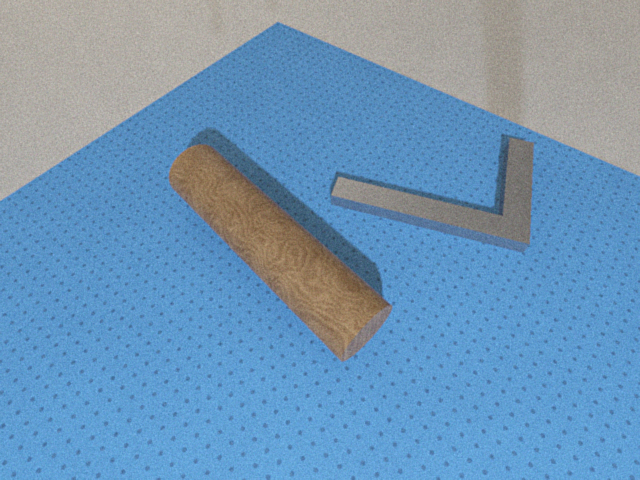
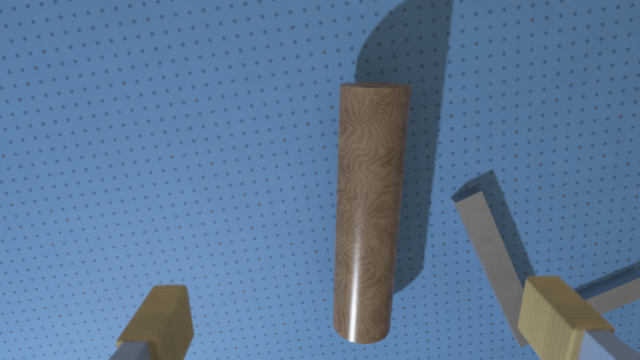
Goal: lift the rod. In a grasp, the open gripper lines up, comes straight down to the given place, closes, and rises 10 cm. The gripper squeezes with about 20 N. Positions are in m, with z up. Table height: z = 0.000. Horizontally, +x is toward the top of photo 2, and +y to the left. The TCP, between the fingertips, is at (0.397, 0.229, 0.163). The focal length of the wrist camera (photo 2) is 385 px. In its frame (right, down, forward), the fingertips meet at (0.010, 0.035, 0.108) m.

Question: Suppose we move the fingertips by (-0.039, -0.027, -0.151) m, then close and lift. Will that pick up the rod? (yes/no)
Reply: yes

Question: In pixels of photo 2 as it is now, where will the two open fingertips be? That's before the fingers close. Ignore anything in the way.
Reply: (304, 216) and (438, 213)

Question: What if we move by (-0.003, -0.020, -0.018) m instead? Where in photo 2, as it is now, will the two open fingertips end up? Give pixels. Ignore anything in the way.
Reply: (271, 281) and (552, 274)
